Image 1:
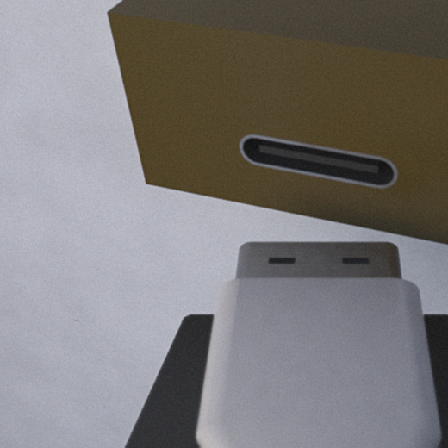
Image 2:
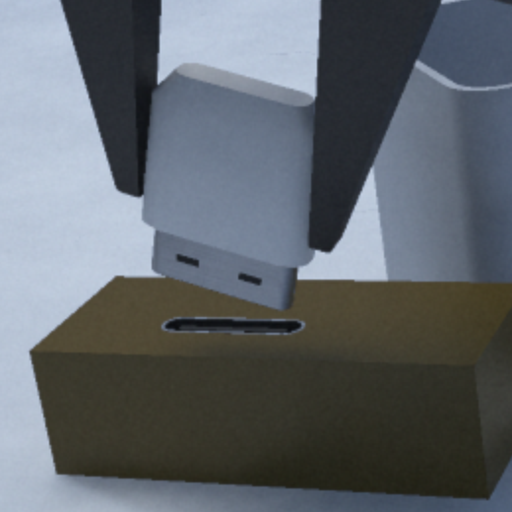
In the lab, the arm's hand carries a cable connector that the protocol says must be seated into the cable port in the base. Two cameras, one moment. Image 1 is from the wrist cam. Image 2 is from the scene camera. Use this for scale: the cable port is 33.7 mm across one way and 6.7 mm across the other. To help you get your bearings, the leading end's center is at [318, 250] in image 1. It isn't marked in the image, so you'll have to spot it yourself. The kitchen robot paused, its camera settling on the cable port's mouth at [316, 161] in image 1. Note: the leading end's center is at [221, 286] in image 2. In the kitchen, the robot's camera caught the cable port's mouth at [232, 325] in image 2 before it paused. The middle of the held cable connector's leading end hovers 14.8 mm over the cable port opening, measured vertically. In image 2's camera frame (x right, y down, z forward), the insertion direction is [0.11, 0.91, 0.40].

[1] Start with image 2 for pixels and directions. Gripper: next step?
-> Swing the cable connector's back end 14° left and 9° to the far side, pivoting on its leading end. Move the cable connector 0.8 mm right and 12.5 mm to the far side. Then guide it straight in.
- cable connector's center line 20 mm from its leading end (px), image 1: [318, 329]
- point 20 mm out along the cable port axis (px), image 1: [286, 221]
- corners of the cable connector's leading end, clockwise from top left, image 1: [239, 240], [398, 240], [395, 260], [241, 260]
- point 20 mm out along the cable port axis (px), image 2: [218, 244]
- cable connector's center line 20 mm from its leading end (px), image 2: [231, 204]
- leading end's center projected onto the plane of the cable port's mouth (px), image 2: [232, 347]
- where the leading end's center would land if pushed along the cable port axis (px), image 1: [337, 206]
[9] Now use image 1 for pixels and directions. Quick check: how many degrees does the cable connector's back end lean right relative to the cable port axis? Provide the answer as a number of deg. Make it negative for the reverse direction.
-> 16
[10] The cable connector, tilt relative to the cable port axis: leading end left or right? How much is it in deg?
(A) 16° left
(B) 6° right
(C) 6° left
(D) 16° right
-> A
